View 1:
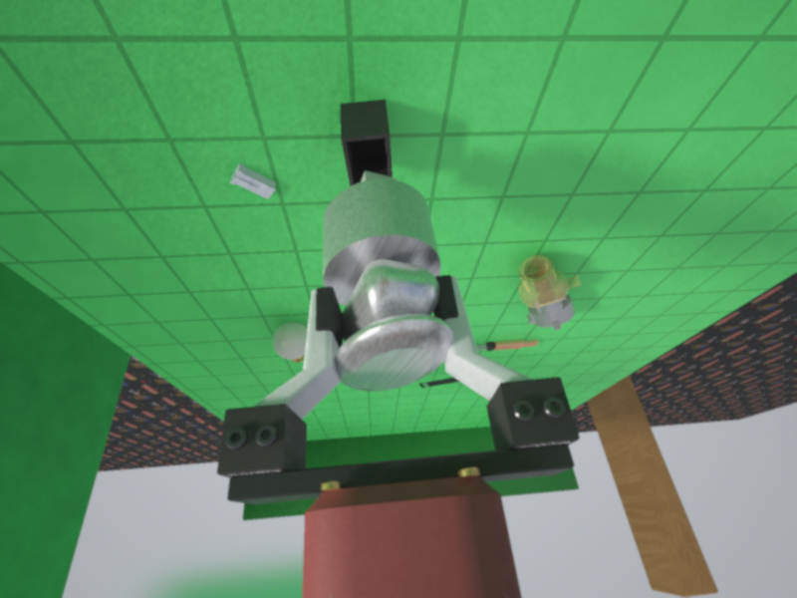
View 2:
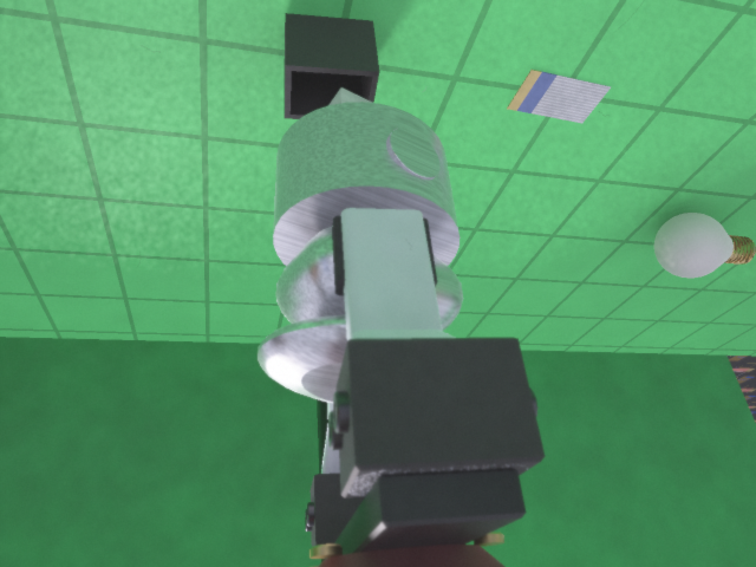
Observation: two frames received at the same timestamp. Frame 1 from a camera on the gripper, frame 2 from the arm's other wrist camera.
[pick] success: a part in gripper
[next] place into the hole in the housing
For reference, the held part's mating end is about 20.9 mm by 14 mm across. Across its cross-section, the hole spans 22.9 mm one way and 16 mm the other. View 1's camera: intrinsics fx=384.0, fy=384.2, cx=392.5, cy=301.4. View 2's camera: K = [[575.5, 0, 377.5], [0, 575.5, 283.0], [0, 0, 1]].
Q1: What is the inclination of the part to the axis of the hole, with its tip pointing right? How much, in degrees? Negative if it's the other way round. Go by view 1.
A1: -1.4
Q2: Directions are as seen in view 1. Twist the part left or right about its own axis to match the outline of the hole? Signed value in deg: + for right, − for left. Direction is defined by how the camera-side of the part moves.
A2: -24.5
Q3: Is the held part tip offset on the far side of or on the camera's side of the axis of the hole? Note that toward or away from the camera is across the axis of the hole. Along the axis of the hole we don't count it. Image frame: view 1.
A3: far side
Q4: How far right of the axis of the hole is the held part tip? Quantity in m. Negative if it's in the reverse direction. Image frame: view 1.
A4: 0.0007
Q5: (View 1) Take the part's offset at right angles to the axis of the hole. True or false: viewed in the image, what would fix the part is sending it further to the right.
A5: False
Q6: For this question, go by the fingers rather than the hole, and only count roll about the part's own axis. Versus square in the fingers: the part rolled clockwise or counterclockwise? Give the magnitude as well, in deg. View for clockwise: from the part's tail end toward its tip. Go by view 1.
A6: 24.5° clockwise
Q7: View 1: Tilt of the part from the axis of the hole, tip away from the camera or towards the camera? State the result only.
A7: away
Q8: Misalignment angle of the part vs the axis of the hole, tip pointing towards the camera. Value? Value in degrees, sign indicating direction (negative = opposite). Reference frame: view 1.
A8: -1.6
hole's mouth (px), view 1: (368, 163)
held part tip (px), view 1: (372, 192)
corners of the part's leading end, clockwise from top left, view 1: (365, 170), (395, 178), (379, 211), (351, 206)
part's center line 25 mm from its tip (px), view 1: (377, 236)
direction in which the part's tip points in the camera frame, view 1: [-0.11, -0.84, 0.53]
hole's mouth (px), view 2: (330, 96)
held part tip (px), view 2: (359, 118)
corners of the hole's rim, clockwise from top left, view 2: (291, 70), (372, 76), (365, 118), (290, 114)
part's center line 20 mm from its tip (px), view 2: (363, 169)
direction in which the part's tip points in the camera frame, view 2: [-0.06, -0.84, 0.53]
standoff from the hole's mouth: 0.0089 m
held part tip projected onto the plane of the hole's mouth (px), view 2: (357, 96)
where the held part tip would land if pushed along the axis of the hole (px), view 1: (371, 178)
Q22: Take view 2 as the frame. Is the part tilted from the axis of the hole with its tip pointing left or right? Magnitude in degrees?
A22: 1.2° right
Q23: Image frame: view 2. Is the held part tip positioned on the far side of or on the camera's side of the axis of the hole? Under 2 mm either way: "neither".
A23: neither
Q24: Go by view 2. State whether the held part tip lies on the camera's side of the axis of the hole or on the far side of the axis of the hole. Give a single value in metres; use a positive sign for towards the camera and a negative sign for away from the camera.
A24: -0.0010
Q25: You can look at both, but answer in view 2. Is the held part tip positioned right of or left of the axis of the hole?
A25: right
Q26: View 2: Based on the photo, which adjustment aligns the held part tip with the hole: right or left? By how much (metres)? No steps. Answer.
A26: 0.0081 m left
